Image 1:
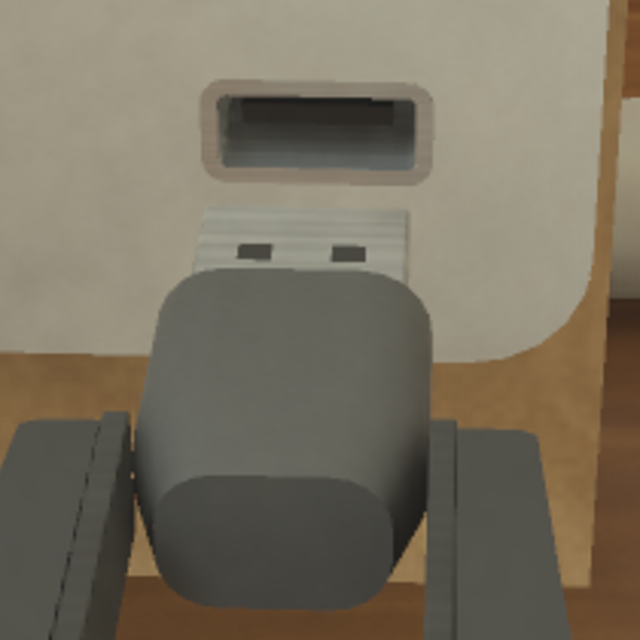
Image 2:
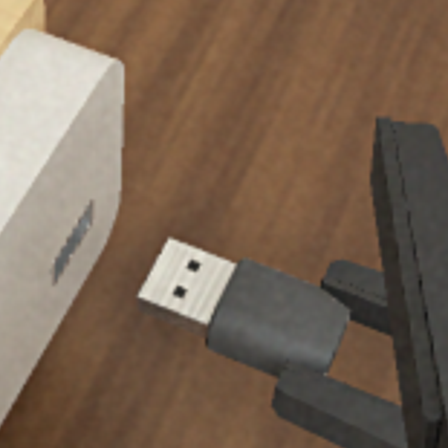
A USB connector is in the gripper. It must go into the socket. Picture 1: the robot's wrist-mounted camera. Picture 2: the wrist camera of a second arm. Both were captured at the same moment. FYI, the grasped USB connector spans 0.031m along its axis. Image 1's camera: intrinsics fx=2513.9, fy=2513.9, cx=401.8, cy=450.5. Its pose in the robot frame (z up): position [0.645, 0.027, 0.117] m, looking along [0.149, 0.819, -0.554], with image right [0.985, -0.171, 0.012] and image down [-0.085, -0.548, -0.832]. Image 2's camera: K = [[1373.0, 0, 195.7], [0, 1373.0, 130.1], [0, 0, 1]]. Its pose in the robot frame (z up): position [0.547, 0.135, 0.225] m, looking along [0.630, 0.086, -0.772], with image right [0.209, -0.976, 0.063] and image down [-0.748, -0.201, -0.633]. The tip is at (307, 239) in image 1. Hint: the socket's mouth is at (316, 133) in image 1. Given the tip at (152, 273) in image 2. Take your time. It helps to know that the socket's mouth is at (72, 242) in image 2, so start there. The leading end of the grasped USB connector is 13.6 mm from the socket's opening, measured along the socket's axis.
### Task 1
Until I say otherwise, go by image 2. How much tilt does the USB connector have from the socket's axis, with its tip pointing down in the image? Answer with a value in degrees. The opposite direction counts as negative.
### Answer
0
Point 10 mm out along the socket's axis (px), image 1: (308, 208)
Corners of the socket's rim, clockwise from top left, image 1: (216, 94), (416, 98), (415, 170), (218, 166)
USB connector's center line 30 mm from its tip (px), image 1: (274, 537)
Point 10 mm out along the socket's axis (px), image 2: (130, 265)
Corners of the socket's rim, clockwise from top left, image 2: (90, 203), (90, 222), (54, 281), (54, 263)
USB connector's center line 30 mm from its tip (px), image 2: (333, 346)
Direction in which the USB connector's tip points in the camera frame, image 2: [-0.92, -0.34, 0.21]
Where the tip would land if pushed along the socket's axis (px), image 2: (73, 242)
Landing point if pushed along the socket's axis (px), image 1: (319, 134)
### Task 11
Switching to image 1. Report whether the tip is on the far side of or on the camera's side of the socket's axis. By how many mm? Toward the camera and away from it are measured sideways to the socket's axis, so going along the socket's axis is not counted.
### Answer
Far side, 0.1 mm
